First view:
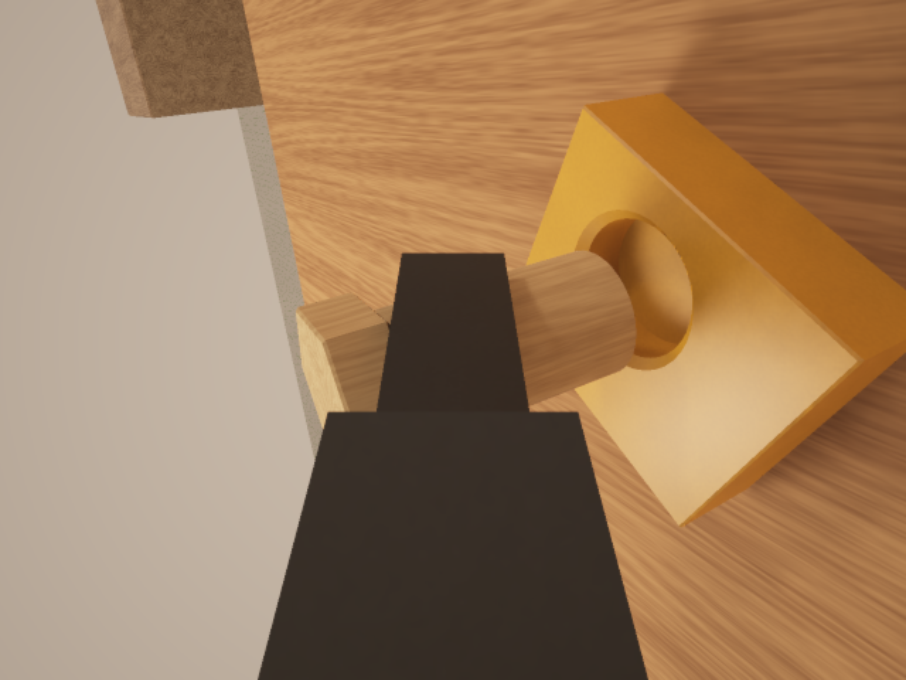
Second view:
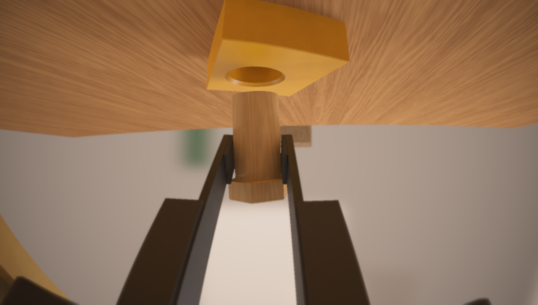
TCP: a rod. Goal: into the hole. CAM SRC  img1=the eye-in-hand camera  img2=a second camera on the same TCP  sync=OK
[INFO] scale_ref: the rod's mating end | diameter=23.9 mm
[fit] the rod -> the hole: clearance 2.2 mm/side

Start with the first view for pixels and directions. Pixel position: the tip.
[592, 312]
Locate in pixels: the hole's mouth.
[626, 292]
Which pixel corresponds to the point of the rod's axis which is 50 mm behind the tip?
[338, 399]
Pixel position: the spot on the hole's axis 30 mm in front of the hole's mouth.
[501, 334]
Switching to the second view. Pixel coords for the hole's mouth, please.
[255, 77]
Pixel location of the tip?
[254, 96]
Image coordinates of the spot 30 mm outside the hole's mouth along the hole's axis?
[254, 133]
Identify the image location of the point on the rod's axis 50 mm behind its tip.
[259, 193]
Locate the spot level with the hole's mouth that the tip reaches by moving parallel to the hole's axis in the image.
[255, 76]
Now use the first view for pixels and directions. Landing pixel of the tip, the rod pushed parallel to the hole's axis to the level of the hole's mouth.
[634, 298]
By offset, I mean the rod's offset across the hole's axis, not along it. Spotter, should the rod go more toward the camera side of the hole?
No
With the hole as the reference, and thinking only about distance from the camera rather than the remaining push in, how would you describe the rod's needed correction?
Further from the camera
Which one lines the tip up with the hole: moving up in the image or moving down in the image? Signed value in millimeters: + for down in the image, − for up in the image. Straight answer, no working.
-1.7
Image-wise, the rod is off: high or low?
Low
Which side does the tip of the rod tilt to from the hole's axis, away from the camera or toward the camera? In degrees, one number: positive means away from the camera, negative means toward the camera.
-4.5
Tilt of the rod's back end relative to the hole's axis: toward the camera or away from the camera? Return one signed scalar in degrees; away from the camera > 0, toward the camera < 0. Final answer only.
4.5
